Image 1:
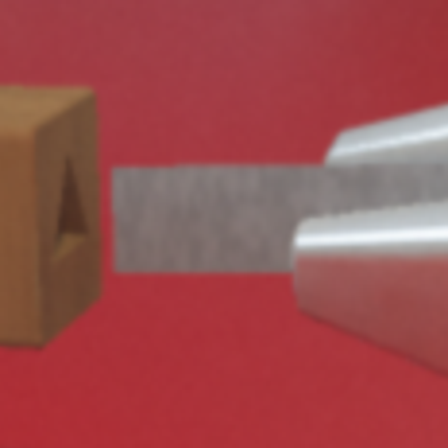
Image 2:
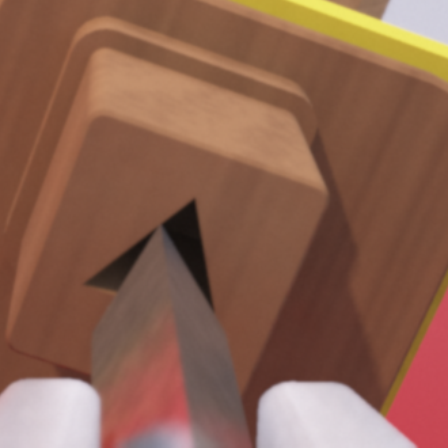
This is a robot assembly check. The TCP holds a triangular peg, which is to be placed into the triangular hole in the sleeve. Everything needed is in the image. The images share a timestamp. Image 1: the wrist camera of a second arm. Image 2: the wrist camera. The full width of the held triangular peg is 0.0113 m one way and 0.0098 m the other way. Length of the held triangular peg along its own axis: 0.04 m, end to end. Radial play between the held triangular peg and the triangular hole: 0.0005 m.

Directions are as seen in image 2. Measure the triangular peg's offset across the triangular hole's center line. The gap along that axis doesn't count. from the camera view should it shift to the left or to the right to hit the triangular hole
to the right

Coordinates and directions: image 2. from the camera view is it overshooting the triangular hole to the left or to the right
to the left
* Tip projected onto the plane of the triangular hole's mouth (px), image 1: (67, 215)
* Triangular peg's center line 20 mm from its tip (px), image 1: (299, 217)
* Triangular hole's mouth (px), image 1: (70, 216)
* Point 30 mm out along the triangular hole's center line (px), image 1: (335, 228)
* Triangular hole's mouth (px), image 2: (164, 271)

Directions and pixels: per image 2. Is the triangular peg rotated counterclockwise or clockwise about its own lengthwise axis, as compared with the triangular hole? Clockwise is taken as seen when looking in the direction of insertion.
Counterclockwise

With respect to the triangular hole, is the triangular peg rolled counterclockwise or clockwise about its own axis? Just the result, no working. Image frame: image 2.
Counterclockwise
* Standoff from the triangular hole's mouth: 6 mm
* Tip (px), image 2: (159, 297)
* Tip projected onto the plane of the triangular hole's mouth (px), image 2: (157, 265)
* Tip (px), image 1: (122, 218)

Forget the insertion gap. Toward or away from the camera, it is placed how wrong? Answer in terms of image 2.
Too much toward the camera
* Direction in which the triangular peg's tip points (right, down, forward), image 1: [-0.95, 0.00, 0.32]

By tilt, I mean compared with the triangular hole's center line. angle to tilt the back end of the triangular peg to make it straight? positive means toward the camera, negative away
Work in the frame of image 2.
-3°

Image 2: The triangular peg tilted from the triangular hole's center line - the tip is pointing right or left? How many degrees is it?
Left, 1°
